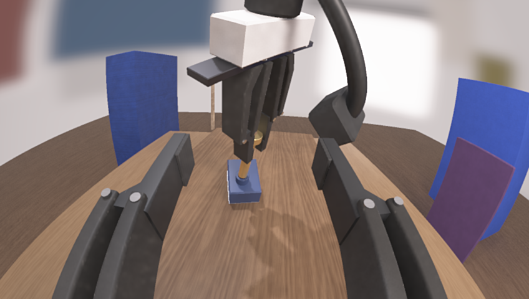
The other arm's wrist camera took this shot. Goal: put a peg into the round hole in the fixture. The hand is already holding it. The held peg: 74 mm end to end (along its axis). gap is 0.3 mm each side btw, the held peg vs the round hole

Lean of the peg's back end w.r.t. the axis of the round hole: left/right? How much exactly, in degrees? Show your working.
Tip at (242, 174)
20 mm back along its center line: (245, 165)
If it were straight, that would be at (243, 166)
The difference has a component of 1.4 px right
At about 0.79 px/mm, that's 1.4 / 0.79 = 1.8 mm
Its back end leans asin(1.8 / 20) = 5° that way, so its tip points left
Final answer: right, 5°
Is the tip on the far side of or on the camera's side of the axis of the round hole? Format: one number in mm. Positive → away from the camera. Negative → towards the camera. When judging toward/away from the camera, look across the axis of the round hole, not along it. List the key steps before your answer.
Tip at (242, 174), round hole at (242, 174)
Gap along the axis ≈ 2.7 mm
Pushed straight in, it lands at (242, 175)
Its miss has a component of 0.8 px towards the camera
Scale that way ≈ 0.61 px/mm
Offset = 0.8 / 0.61 = 1.3 mm
Final answer: -1.3
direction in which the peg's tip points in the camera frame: [-0.23, 0.70, 0.68]
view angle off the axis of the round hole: 33°
